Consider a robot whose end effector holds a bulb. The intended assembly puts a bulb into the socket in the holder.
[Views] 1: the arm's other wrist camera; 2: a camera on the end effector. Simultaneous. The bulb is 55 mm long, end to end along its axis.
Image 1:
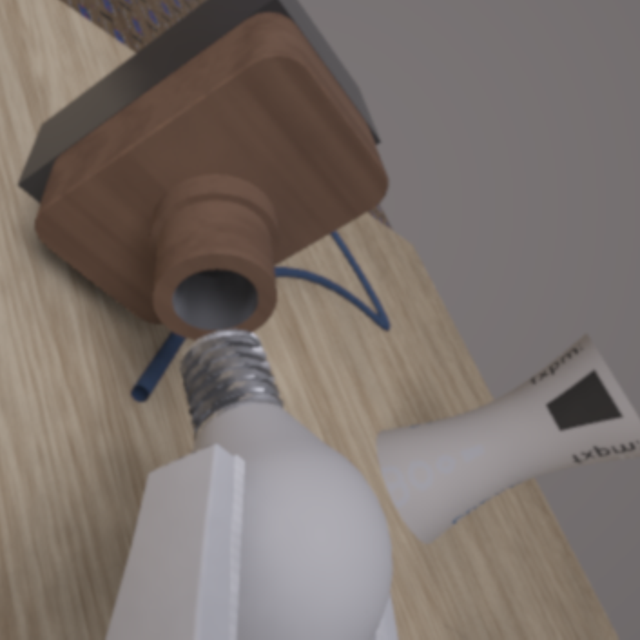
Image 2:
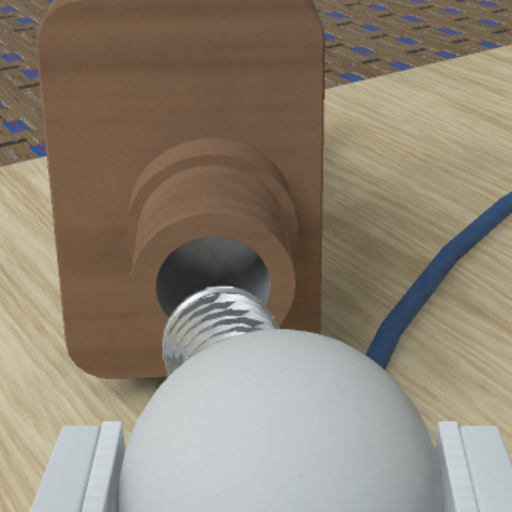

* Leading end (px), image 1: (221, 355)
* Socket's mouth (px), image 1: (215, 300)
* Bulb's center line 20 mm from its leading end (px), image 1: (247, 448)
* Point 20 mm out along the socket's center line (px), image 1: (217, 376)
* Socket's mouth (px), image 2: (213, 286)
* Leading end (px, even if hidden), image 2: (218, 337)
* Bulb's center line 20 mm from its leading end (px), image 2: (246, 408)
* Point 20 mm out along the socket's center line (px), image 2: (214, 362)
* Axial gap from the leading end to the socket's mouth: 15.0 mm
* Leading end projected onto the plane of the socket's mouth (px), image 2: (216, 283)
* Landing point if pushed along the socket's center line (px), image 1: (220, 300)
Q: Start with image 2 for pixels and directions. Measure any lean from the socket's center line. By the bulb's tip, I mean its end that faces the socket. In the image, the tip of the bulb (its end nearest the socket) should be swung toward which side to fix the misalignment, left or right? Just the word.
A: right
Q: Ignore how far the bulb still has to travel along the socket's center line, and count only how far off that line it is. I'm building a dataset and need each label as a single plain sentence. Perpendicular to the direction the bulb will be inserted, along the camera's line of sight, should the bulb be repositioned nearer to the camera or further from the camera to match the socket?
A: It should be repositioned further from the camera.
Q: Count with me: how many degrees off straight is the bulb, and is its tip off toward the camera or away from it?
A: 8 degrees, away from the camera.
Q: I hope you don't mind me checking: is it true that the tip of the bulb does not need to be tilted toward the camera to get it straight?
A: No
